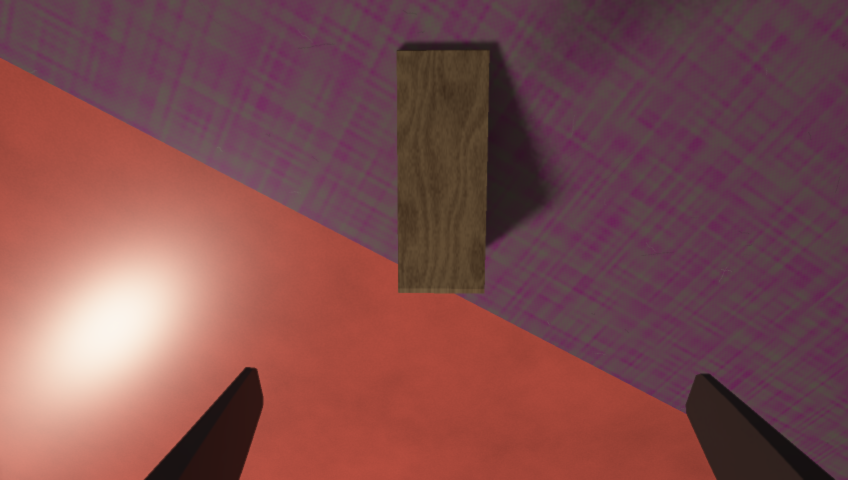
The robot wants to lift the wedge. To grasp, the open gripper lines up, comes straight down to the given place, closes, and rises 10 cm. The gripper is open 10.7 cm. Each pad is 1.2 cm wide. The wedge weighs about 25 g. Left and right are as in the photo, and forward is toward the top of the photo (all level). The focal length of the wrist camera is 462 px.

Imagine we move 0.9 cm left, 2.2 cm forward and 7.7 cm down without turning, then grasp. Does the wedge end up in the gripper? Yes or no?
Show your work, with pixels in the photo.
Open fingertips: (296, 190) and (581, 192)
Their height above the table: 0.8 cm
Way in: clear.
The fingers overlap it by 1.5 cm from their tips.
Width at the pads: 3.0 cm
Once gripped, the pads press on it head-on.
Weight: about 25 g
Center of mass: (441, 198), 0.2 cm horizontally from the middle of where it's gripped
The pads can hold that.
Answer: Yes

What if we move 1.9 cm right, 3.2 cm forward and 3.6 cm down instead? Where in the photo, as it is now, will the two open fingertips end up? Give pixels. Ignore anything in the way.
(348, 210) and (725, 212)

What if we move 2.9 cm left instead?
(145, 381) and (571, 388)

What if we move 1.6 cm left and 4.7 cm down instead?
(261, 282) and (575, 285)
